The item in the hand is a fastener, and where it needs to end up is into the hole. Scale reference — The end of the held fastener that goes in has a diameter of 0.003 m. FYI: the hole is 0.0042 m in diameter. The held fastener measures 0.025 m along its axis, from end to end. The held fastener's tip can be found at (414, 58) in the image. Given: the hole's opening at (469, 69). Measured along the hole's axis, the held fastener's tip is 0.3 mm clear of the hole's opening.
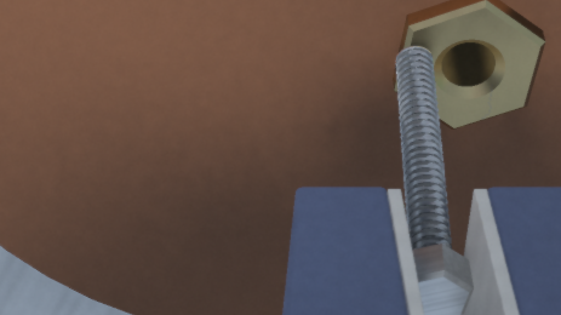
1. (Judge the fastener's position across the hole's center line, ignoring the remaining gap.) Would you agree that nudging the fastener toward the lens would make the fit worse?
Yes
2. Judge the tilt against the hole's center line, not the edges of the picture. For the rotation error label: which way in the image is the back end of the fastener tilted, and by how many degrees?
Left, 2°
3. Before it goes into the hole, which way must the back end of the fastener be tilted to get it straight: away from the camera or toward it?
The back end must be tilted 7° toward the camera.
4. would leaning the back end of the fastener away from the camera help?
no
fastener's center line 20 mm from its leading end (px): (430, 247)
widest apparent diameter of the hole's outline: 54 px
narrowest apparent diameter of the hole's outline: 44 px
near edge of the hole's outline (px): (466, 47)
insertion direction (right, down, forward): [0.06, -0.57, 0.82]
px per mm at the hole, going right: 12.9
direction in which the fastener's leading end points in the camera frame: [0.06, -0.67, 0.74]
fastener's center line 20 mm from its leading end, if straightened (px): (435, 219)
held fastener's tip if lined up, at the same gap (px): (469, 71)
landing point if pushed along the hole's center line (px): (413, 56)
